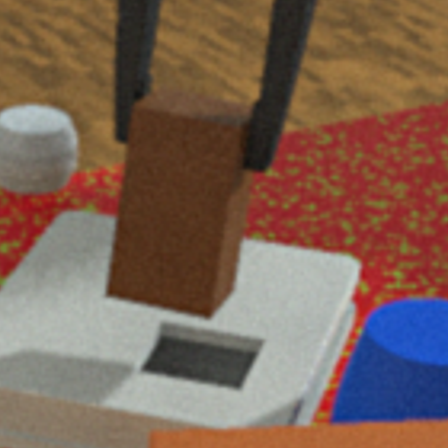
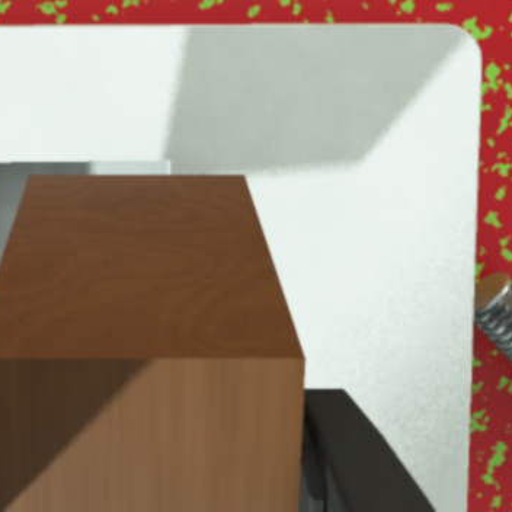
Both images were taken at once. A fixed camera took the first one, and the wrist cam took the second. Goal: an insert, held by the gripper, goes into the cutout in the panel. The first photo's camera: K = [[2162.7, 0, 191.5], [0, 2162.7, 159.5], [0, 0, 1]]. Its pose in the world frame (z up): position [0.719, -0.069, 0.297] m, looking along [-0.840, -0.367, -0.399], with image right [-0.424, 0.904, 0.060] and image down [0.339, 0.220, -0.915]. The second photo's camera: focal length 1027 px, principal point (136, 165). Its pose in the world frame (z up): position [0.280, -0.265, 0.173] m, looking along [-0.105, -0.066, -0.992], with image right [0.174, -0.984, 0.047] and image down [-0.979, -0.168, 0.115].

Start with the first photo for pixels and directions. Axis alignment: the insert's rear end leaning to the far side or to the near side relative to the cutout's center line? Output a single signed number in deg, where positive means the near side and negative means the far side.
-9.6
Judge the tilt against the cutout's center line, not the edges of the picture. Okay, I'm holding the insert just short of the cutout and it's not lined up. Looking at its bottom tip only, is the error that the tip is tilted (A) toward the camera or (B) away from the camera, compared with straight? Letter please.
A
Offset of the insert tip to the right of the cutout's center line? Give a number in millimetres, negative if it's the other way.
-8.9
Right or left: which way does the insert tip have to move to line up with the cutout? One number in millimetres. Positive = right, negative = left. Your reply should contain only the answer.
8.9
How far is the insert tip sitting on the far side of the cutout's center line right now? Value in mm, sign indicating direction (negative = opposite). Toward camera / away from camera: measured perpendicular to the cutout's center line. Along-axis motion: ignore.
1.0
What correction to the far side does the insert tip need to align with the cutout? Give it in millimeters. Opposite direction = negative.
-1.0
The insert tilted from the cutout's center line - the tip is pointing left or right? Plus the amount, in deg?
left, 5.0 degrees
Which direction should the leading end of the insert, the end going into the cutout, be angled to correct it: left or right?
right
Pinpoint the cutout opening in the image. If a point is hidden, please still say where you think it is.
(199, 354)
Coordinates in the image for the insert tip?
(170, 294)
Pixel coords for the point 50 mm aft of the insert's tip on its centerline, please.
(199, 112)
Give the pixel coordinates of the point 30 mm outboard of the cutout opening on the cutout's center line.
(206, 254)
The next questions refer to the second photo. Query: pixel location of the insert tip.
(136, 274)
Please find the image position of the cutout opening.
(73, 257)
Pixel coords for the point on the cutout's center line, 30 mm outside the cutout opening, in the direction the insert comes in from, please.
(70, 306)
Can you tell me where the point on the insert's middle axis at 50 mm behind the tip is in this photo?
(136, 492)
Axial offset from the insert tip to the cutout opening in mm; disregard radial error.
17.1 mm
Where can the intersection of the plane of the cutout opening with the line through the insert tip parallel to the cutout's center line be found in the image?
(131, 249)
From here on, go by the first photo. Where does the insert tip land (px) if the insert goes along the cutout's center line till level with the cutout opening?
(166, 350)
